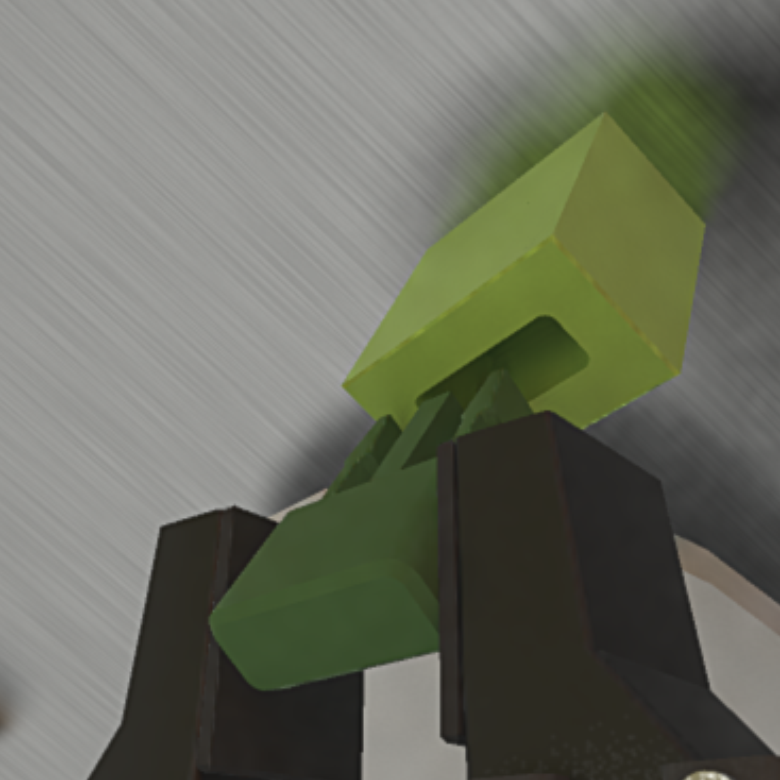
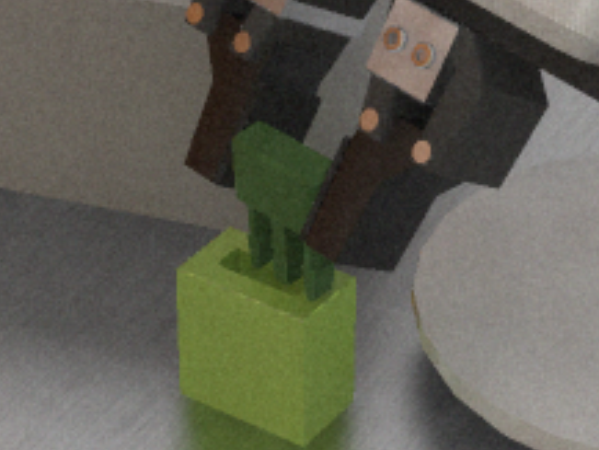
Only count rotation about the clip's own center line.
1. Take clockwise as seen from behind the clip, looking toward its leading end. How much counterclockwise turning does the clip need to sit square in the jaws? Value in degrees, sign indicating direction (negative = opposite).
-3

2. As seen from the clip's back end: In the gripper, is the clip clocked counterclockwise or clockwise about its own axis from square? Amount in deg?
3° counterclockwise

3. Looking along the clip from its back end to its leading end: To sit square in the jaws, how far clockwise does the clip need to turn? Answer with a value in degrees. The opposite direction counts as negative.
3

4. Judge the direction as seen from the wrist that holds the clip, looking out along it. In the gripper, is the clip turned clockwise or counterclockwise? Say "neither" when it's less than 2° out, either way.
Counterclockwise
